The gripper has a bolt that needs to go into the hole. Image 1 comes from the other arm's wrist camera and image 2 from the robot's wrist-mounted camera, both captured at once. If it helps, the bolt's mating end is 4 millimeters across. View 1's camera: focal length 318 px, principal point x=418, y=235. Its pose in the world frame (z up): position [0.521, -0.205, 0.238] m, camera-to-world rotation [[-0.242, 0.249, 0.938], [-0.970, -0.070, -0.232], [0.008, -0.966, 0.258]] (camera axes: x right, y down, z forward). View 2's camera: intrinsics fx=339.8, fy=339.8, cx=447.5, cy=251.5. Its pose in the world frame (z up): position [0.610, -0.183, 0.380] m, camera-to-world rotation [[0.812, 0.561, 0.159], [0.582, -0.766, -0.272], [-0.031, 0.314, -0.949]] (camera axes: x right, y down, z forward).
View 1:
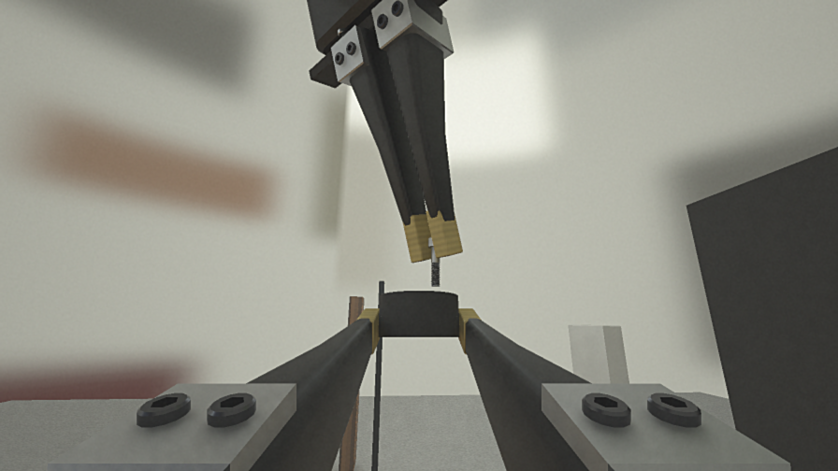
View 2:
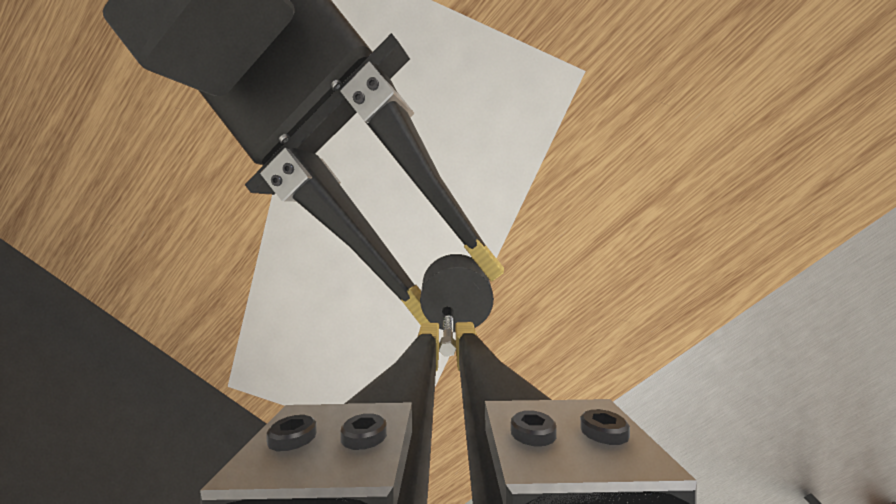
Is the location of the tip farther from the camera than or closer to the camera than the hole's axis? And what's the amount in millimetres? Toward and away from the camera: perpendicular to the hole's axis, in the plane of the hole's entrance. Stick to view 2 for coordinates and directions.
Farther, 1.1 mm
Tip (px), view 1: x=435, y=286
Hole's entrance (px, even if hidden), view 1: x=434, y=296
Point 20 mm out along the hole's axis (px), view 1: x=434, y=249
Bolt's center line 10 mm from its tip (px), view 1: x=435, y=262
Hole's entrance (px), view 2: x=447, y=311
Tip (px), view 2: x=448, y=319
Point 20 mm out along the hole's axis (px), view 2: x=447, y=339
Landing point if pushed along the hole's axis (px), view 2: x=448, y=314
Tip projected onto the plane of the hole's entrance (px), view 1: x=435, y=296

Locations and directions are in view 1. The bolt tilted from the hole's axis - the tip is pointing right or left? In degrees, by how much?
Left, 1°

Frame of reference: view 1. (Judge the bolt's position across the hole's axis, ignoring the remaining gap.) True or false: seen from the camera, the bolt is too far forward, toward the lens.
False

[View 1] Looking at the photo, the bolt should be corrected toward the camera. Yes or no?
Yes
